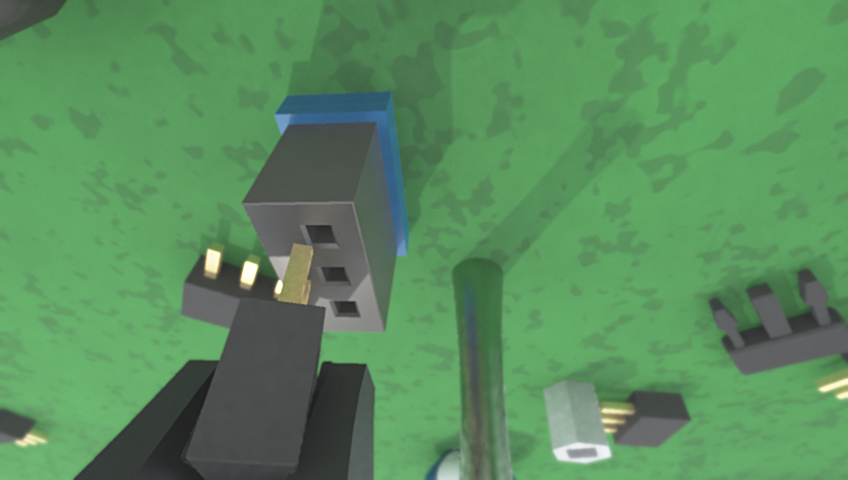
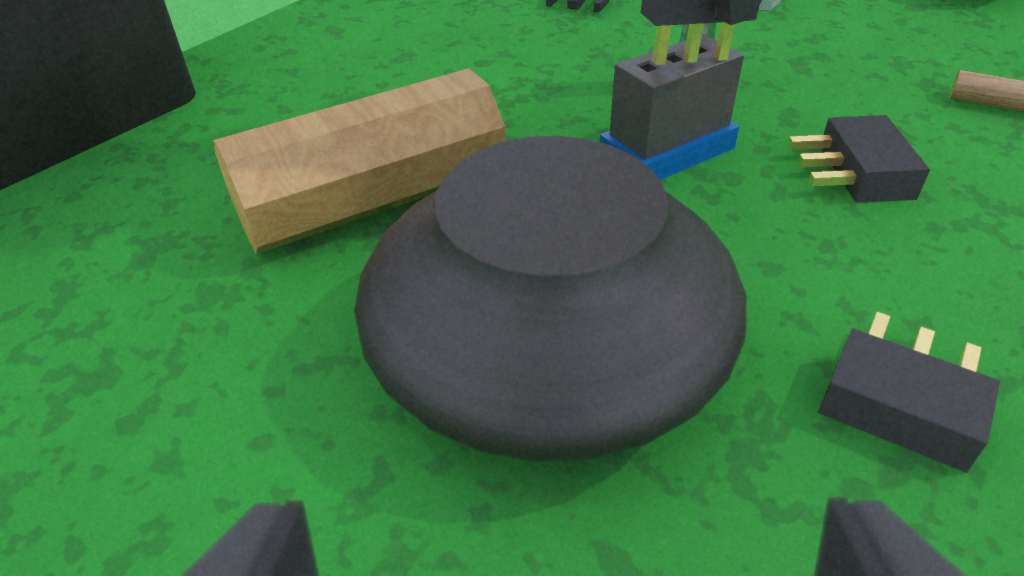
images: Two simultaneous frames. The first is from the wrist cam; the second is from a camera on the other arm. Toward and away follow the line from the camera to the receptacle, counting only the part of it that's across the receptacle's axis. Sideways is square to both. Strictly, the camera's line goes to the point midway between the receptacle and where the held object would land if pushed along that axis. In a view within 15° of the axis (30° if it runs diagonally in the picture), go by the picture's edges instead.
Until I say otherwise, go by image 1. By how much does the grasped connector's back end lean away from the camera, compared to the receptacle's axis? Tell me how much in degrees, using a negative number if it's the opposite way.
4
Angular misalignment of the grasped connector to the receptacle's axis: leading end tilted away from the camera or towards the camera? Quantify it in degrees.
4 degrees towards
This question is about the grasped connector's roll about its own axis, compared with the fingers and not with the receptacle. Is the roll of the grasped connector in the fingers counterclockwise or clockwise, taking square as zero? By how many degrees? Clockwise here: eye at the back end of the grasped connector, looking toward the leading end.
18 degrees clockwise
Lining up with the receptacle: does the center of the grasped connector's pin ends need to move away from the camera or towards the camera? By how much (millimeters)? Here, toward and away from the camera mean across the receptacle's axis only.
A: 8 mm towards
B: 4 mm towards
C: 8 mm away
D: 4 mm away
B
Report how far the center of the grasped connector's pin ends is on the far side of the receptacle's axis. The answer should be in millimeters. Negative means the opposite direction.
4
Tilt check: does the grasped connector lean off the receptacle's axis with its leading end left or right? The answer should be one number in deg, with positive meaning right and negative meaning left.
-5
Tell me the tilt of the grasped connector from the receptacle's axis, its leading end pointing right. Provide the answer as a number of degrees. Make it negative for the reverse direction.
-5
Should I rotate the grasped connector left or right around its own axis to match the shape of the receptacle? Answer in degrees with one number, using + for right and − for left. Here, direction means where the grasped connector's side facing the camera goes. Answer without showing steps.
-18
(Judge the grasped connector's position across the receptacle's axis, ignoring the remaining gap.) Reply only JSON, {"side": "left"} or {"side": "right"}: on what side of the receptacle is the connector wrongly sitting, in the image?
{"side": "left"}
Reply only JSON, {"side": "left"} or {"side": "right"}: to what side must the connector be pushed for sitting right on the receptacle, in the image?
{"side": "right"}
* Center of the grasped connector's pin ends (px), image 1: (301, 283)
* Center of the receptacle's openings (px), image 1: (333, 276)
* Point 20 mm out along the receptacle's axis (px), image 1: (309, 361)
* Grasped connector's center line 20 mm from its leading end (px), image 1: (280, 373)
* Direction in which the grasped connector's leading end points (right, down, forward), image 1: [0.01, -0.77, 0.64]
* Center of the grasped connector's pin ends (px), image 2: (689, 60)
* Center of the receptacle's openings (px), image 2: (674, 57)
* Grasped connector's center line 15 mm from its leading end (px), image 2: (697, 17)
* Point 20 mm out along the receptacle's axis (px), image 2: (681, 2)
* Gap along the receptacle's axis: 1 mm
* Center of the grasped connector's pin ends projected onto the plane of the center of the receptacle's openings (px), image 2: (689, 64)
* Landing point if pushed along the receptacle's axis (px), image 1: (303, 278)
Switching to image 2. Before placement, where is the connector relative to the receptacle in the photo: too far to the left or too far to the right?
It's too far to the right.
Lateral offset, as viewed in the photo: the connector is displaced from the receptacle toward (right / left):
Right
